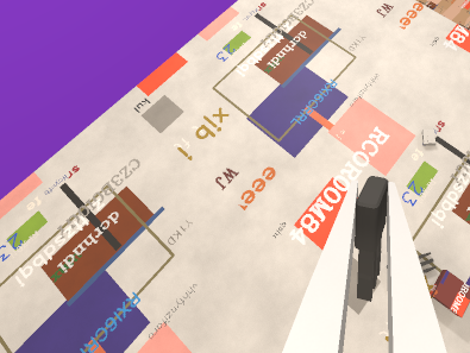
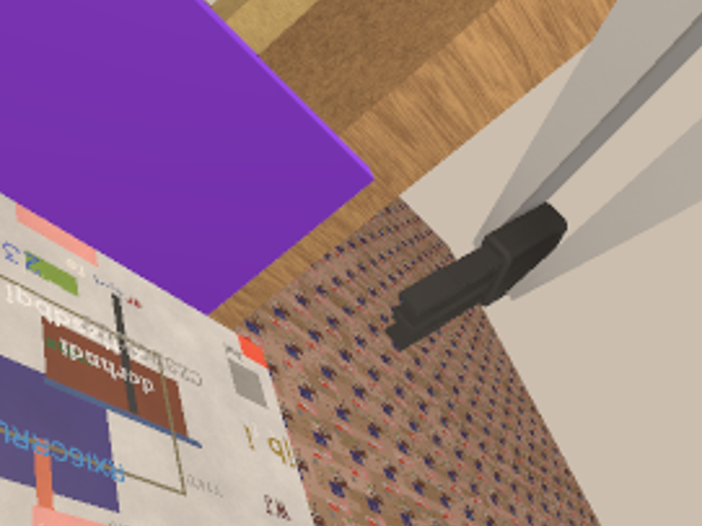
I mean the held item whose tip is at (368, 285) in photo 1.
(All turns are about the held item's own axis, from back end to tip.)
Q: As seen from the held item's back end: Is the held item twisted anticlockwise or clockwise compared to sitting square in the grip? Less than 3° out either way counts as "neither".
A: Clockwise
